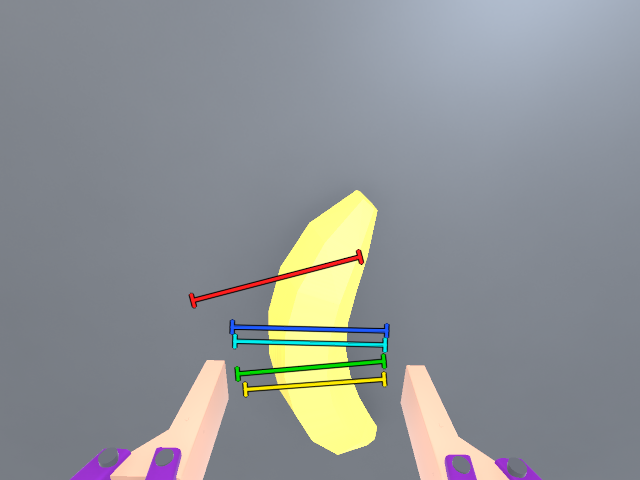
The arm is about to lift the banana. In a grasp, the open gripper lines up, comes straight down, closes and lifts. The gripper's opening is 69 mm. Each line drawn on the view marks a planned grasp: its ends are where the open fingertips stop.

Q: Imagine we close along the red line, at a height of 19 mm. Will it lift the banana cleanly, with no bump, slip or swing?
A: No

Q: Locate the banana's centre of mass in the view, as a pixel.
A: (321, 348)
